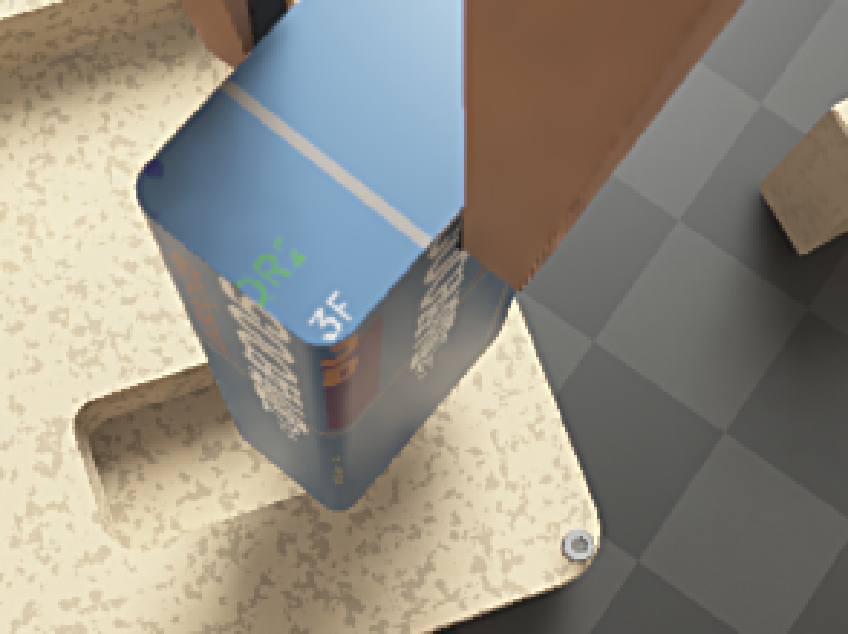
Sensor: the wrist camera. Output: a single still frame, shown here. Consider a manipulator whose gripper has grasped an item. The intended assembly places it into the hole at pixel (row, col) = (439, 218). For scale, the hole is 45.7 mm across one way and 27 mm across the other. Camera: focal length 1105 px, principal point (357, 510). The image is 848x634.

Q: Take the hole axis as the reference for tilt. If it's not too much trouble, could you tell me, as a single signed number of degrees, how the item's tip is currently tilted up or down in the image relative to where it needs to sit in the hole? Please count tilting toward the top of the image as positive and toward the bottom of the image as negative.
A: -2°
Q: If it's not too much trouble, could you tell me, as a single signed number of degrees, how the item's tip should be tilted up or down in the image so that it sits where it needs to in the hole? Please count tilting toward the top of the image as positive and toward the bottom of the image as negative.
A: +2°
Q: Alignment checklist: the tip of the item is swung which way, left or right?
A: right
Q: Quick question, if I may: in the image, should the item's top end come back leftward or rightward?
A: It should come back 3° rightward.
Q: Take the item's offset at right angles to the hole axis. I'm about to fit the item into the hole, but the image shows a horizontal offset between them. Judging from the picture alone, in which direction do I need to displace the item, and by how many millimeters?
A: Left, 25 mm.
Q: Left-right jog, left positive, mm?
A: 25 mm
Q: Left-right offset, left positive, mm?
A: -25 mm
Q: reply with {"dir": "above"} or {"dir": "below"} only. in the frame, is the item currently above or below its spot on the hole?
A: {"dir": "above"}
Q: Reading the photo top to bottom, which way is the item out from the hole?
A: Toward the top
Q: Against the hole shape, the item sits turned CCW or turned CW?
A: CCW
